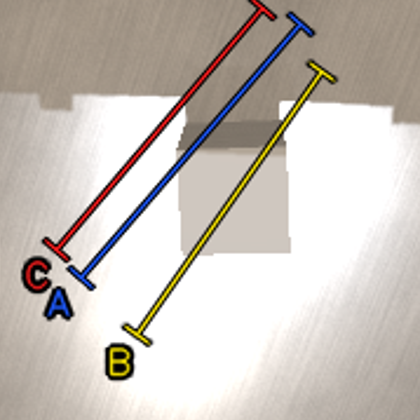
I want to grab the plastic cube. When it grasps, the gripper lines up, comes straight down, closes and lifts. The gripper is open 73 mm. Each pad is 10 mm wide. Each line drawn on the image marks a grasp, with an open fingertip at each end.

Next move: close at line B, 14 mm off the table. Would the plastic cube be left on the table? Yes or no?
No
